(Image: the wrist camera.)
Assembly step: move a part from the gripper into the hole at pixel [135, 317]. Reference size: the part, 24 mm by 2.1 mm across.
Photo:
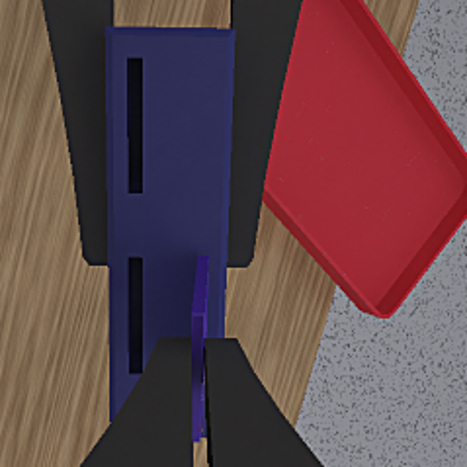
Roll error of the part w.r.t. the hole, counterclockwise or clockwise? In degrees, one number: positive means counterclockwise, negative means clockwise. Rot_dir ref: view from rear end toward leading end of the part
0
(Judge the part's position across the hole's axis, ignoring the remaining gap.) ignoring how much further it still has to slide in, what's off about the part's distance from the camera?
it's too close
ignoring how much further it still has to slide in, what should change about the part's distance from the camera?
make it farther
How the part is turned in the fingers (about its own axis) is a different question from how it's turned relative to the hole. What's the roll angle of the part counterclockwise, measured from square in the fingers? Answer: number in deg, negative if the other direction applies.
0
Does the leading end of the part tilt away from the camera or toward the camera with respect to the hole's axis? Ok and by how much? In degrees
3° toward
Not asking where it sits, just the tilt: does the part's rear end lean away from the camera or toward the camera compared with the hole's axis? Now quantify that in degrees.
3° away
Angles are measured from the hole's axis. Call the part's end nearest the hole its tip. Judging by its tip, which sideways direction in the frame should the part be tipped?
Left
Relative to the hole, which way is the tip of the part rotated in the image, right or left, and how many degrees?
Right, 2 degrees
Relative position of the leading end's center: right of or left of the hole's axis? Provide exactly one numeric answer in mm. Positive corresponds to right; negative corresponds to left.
13.3
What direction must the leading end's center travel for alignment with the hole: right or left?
left
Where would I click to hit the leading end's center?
[201, 313]
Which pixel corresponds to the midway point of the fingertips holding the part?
[197, 354]
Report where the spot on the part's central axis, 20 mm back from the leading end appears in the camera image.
[198, 352]
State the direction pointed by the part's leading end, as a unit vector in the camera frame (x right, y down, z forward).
[0.05, -0.40, 0.91]
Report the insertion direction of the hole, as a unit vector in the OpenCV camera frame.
[0.01, -0.35, 0.93]
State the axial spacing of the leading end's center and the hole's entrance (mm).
0.8
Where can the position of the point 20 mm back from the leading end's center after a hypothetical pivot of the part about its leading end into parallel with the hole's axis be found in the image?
[203, 347]
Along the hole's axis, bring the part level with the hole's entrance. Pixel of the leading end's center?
[201, 311]
